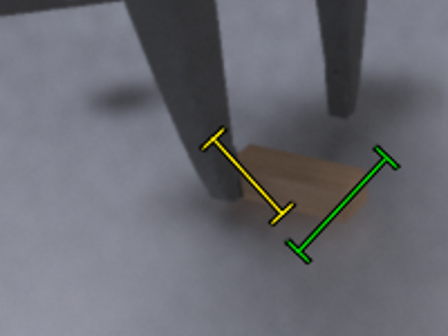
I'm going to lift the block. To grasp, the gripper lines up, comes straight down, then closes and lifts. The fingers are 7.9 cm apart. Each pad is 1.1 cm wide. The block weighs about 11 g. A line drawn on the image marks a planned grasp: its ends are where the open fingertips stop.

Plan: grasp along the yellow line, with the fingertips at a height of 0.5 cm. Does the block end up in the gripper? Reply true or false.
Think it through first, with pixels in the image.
Open fingertips: (213, 138) and (282, 213)
Way in: clear.
The fingers overlap it by 1.0 cm from their tips.
They meet a corner or a slope.
That's too steep for friction to hold.
Answer: false
